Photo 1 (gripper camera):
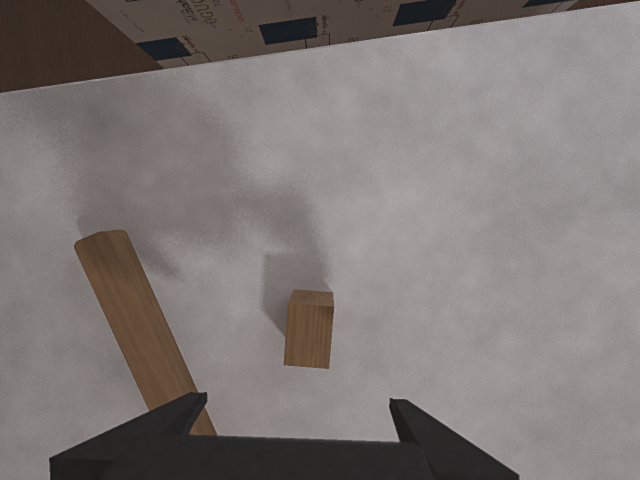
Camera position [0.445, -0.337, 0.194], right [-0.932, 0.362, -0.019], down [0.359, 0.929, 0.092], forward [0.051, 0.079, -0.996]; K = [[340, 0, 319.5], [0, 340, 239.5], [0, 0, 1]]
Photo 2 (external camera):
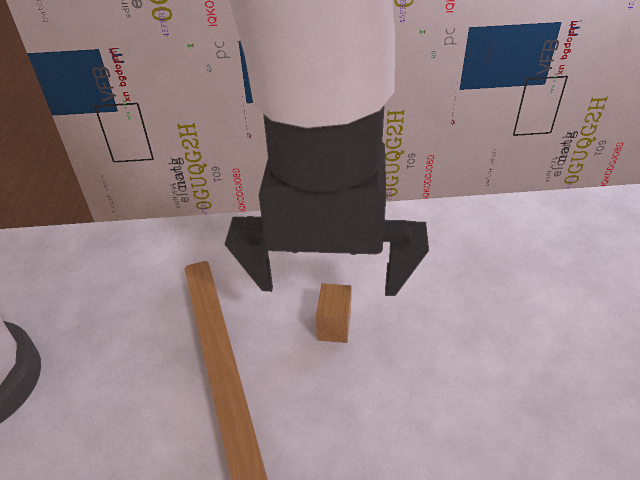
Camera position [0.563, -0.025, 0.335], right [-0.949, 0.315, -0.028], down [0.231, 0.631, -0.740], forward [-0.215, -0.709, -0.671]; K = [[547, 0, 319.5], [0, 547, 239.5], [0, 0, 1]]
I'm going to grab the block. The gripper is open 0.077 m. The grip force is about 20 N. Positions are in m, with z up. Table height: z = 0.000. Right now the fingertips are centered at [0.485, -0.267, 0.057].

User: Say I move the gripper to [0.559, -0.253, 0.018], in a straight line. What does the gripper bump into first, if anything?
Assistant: Nothing

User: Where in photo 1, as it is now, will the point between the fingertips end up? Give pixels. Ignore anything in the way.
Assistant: [188, 426]

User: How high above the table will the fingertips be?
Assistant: 0.018 m

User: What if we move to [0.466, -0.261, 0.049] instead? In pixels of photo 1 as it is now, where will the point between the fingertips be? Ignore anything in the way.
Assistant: [343, 386]

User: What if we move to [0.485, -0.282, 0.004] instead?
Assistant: [296, 324]

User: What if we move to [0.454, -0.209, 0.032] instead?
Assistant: [402, 452]

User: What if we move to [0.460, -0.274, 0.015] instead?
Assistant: [343, 328]

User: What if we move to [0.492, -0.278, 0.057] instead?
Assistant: [273, 380]

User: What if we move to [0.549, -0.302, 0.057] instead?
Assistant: [127, 376]

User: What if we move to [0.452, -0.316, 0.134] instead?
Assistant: [333, 331]

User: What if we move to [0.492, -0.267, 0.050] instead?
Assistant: [285, 395]
